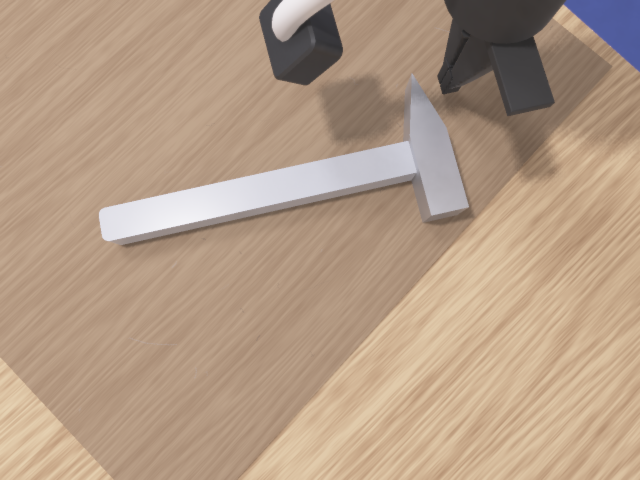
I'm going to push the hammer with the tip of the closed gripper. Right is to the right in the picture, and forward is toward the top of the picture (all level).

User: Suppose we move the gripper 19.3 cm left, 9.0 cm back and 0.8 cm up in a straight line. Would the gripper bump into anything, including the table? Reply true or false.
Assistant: true
